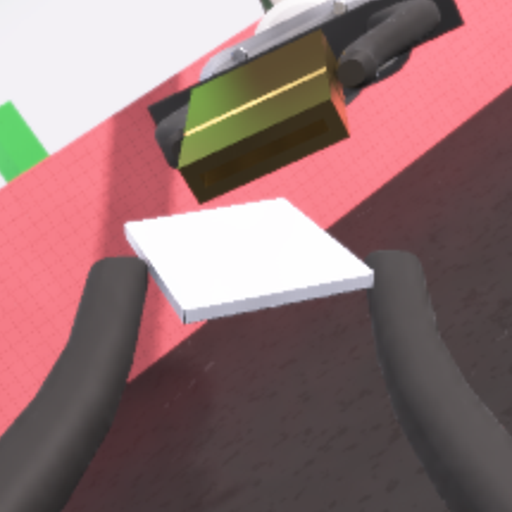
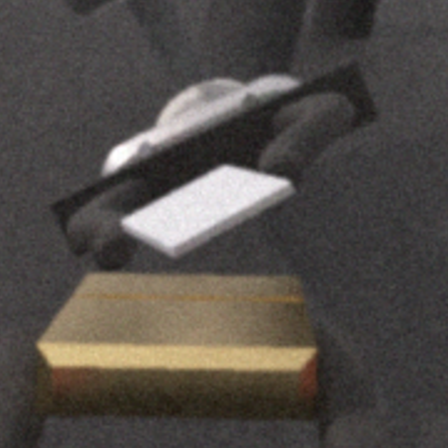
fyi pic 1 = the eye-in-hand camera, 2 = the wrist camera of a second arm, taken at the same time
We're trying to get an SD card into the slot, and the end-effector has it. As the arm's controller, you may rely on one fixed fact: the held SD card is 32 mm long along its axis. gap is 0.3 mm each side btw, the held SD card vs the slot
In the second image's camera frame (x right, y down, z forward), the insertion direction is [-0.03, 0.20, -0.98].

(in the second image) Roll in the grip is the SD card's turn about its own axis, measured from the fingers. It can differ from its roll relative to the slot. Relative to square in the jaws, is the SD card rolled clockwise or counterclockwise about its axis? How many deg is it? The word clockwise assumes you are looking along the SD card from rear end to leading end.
counterclockwise, 2°
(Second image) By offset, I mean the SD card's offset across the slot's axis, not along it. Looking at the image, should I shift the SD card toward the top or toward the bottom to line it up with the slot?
Shift it toward the bottom of the image.
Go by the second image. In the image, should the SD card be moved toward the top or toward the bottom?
Bottom
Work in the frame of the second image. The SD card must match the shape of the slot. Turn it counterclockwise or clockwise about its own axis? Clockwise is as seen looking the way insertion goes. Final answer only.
counterclockwise
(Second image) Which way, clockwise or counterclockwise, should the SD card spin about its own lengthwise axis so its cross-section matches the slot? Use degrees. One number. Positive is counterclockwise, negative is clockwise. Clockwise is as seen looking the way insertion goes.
+26
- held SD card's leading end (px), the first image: (206, 217)
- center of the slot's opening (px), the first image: (263, 153)
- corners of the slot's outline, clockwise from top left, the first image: (198, 175), (323, 118), (329, 130), (205, 187)
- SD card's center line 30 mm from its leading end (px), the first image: (276, 291)
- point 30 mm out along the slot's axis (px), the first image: (262, 237)
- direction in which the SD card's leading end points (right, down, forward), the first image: [-0.38, -0.28, 0.88]
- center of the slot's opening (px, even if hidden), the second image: (193, 303)
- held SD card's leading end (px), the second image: (233, 219)
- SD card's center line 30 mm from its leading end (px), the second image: (178, 199)
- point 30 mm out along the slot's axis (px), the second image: (201, 264)
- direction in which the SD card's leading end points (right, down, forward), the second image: [0.34, 0.18, -0.92]
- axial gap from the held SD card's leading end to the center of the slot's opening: 31.6 mm
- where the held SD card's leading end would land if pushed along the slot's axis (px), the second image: (231, 252)
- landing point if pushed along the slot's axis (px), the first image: (216, 130)
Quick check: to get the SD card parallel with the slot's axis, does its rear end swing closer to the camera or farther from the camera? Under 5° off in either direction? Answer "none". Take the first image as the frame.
farther
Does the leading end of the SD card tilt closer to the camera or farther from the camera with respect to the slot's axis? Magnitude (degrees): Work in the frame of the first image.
farther, 11°
